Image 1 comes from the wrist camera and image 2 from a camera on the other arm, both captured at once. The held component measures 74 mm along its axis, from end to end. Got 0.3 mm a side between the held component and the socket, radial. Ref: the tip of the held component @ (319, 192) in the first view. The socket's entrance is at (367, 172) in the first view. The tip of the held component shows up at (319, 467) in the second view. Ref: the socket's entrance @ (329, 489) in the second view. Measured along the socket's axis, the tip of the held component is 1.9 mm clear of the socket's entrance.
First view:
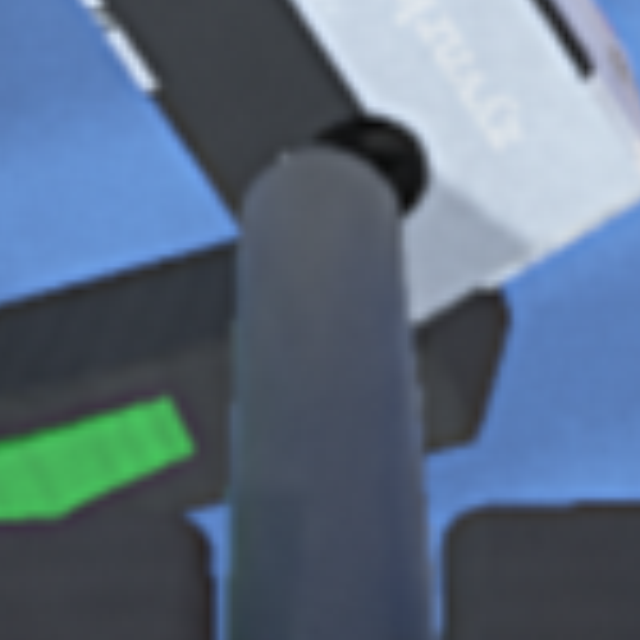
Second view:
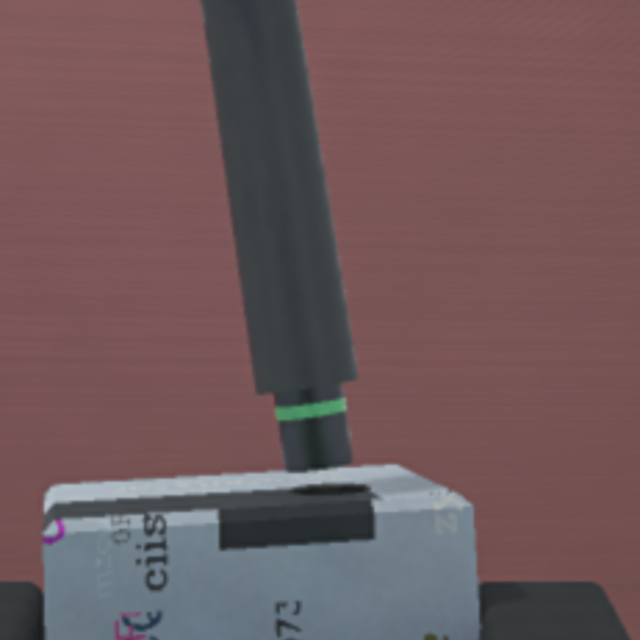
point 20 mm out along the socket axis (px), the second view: (317, 219)
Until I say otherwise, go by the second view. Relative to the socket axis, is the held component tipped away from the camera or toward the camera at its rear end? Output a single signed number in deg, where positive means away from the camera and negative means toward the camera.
2
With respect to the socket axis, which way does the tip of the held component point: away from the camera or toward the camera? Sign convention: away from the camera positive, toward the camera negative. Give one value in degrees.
-2
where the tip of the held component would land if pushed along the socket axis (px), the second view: (320, 493)
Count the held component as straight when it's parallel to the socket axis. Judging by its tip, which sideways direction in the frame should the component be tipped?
Left
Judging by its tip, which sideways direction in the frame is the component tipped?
Right
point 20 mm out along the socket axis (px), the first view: (384, 363)
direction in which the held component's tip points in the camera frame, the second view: [0.15, 0.98, -0.15]
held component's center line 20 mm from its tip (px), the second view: (278, 196)
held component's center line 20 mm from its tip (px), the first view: (323, 338)
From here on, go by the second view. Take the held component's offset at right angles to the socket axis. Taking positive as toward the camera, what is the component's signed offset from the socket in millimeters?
+2.3 mm
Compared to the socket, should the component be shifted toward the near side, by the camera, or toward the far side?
Toward the far side, 2.3 mm.
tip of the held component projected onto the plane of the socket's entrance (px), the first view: (318, 177)
